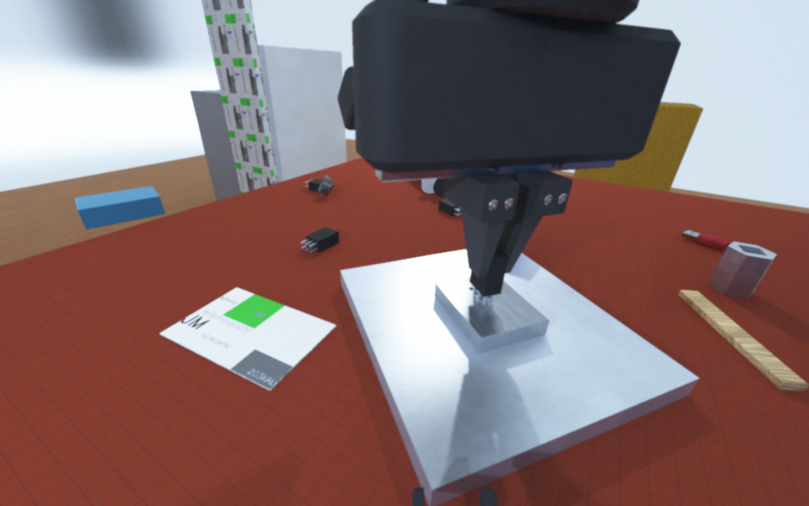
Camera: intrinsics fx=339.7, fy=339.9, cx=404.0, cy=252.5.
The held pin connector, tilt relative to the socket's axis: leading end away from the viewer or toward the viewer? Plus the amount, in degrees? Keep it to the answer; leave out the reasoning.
toward, 1 degree
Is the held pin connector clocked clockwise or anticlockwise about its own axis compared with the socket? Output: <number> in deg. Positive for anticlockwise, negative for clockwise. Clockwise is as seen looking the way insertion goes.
-1
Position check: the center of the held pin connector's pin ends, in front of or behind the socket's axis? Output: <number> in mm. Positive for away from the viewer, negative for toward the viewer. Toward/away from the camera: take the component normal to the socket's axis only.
-7.0
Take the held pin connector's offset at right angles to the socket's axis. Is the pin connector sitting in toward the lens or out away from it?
in
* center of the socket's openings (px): (479, 292)
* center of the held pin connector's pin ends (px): (482, 298)
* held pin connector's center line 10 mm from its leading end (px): (485, 284)
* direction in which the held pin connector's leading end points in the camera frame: [-0.04, 0.88, 0.46]
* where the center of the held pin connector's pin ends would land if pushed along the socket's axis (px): (482, 299)
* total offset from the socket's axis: 7.4 mm
